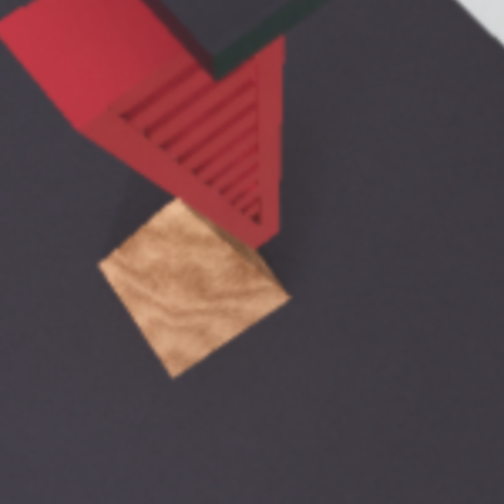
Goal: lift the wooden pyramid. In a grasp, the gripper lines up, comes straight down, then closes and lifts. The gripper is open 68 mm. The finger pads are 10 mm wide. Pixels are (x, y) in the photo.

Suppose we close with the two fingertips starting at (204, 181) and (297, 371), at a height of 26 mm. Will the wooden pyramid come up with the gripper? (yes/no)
yes
